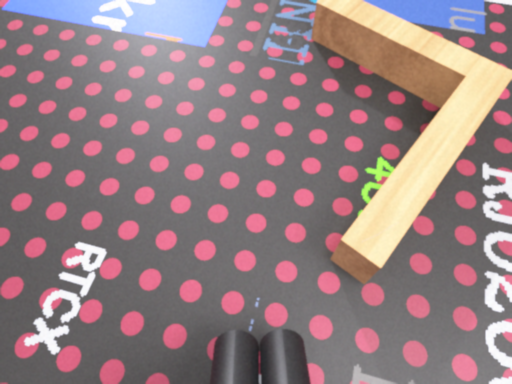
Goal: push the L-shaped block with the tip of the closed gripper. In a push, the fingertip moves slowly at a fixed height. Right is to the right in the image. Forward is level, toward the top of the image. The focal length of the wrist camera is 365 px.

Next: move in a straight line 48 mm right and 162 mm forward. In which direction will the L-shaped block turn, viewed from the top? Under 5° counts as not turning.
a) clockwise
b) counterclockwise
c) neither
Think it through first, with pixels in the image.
The push goes from [259, 347] to [353, 0].
In the image, it goes mostly up.
The center of mass is at [409, 108].
The push's line passes left of the center of mass.
Pushing up, left of the center of mass, turns it clockwise.
Answer: a

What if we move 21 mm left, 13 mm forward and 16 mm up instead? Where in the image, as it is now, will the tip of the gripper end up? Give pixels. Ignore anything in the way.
[182, 293]
